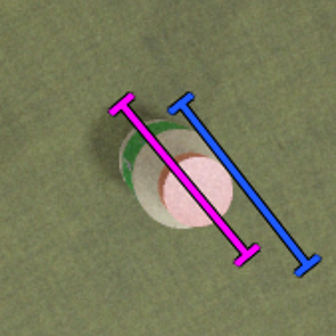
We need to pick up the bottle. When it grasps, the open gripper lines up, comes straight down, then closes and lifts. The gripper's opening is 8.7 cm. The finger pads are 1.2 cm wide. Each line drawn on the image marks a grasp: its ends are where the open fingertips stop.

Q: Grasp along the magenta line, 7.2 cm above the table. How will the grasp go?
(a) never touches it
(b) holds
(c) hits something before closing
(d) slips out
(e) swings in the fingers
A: b
